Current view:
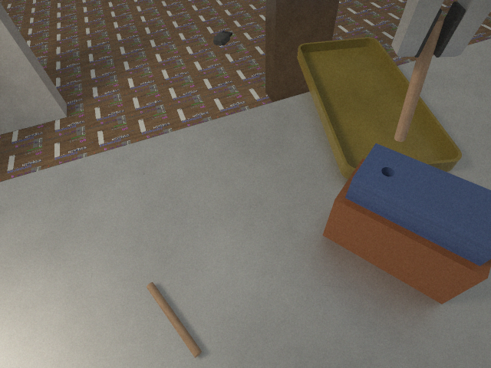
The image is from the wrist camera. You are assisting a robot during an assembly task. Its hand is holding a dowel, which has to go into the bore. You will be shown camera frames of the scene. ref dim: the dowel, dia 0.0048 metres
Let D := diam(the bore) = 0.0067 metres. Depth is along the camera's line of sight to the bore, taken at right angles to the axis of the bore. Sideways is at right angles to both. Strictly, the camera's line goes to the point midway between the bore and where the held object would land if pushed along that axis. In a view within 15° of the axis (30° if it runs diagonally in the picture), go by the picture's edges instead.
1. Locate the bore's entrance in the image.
(388, 171)
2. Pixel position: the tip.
(399, 138)
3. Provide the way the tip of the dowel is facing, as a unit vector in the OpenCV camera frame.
[0.18, 0.63, 0.76]
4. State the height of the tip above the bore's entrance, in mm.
25 mm
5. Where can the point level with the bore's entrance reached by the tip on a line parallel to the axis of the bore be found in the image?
(382, 173)
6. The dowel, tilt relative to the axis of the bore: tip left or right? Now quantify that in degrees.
Right, 7°
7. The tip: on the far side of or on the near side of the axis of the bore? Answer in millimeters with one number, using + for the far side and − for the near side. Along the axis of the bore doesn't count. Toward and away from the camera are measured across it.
-2
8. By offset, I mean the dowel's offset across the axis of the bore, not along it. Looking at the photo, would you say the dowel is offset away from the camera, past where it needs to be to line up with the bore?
No
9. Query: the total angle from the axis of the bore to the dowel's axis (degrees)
8°
